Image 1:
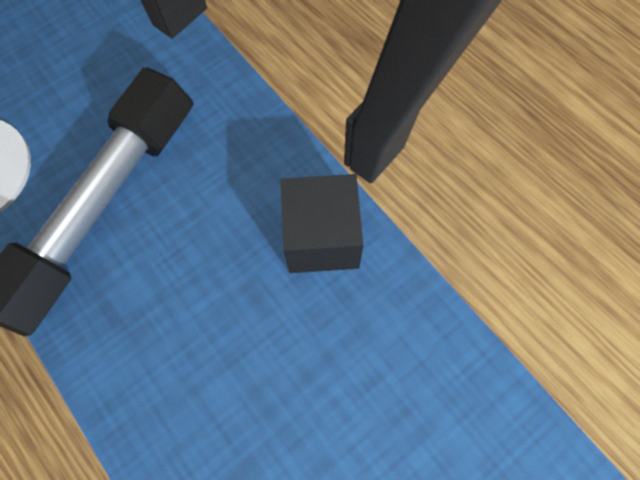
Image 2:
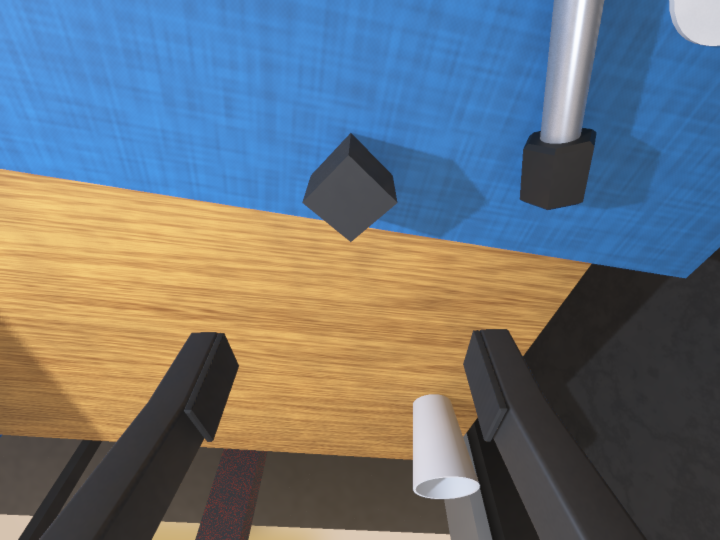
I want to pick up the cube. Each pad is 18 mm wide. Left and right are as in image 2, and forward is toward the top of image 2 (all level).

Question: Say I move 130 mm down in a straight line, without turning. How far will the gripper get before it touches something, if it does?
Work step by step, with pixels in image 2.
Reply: Path of the gripper's tip: (349, 348) to (356, 184)
Height above the table: 185 mm to 55 mm
Nothing is in the way.
Answer: All the way
